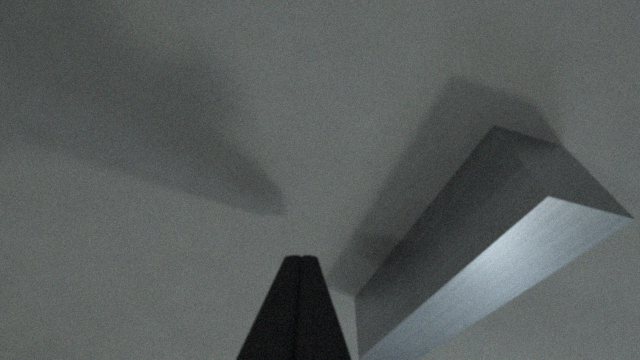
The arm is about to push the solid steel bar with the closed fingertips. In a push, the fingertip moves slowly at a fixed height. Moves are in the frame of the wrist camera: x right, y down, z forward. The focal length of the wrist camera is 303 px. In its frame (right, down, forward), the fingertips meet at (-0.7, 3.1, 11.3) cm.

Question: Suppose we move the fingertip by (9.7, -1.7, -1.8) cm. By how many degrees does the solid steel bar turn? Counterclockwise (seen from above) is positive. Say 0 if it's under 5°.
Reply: -34
